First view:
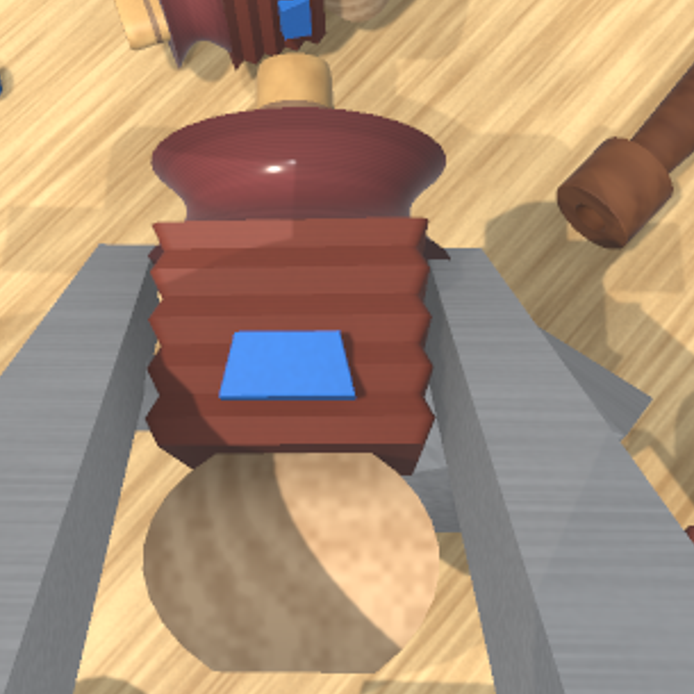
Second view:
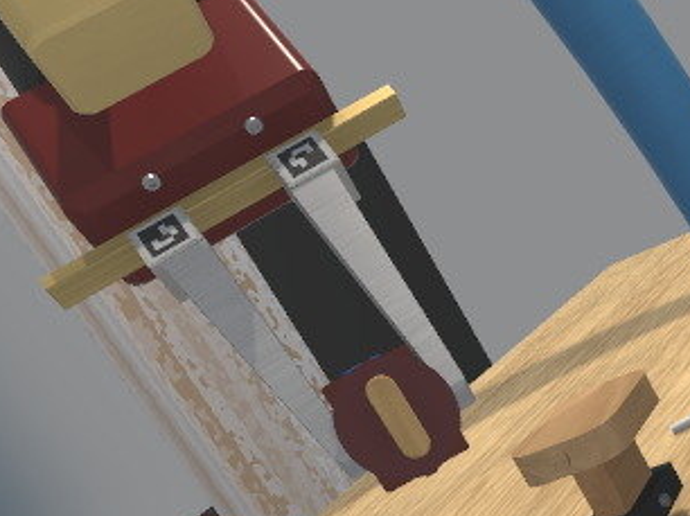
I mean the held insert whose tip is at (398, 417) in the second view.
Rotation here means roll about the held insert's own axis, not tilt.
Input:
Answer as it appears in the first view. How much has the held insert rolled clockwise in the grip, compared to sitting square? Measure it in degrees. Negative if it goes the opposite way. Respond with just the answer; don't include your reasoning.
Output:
-4

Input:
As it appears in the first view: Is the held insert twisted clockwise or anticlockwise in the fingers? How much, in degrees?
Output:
4° anticlockwise

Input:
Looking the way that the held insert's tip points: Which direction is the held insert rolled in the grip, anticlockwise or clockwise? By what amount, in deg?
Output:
4° anticlockwise

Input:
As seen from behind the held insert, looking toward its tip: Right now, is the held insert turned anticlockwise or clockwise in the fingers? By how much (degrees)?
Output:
4° anticlockwise
